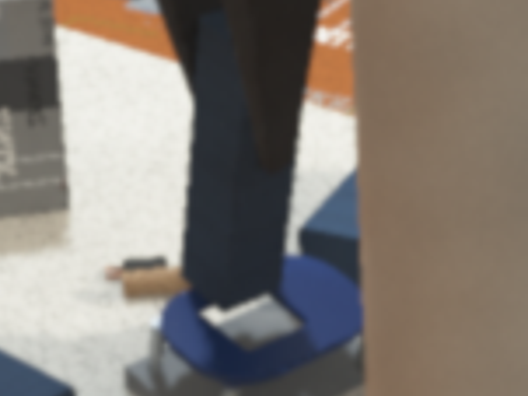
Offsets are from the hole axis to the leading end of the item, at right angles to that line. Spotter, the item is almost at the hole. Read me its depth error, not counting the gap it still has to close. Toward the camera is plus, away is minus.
-15.7 mm

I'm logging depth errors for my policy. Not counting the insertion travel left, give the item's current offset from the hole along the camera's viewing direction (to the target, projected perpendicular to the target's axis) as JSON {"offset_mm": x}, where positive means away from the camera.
{"offset_mm": 15.7}

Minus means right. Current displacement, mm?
8.4 mm

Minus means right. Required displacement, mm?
-8.4 mm
